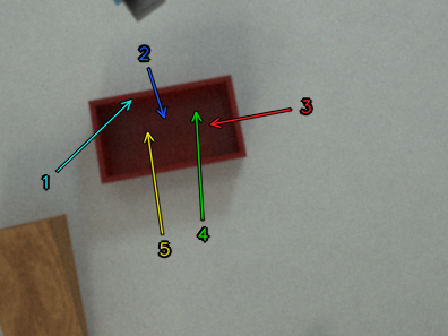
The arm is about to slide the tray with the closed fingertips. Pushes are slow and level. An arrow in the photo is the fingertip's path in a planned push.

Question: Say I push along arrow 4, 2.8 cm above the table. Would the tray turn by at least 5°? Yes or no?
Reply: Yes
